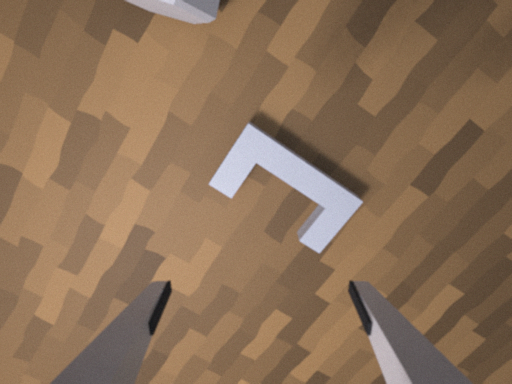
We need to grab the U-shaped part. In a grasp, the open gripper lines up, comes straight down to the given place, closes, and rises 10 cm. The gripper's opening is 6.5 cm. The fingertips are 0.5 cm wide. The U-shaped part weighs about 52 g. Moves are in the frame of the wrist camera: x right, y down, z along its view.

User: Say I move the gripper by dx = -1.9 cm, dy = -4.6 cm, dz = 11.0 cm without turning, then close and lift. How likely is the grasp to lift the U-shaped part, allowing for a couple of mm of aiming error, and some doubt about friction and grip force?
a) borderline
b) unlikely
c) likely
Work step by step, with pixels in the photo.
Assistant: Open fingertips: (188, 175) and (277, 175)
Their height above the table: 2.3 cm
Way in: clear.
Between the pads: nothing. They close 0.6 cm short of it.
Answer: b

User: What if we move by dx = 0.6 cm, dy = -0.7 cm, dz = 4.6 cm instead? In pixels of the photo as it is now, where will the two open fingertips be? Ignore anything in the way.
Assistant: (207, 246) and (333, 245)

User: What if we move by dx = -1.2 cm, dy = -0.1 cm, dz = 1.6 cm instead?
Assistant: (152, 272) and (307, 271)

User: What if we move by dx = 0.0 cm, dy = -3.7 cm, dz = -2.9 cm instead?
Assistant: (142, 182) and (380, 181)

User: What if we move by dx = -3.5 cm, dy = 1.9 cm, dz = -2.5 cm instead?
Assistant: (25, 379) and (250, 380)
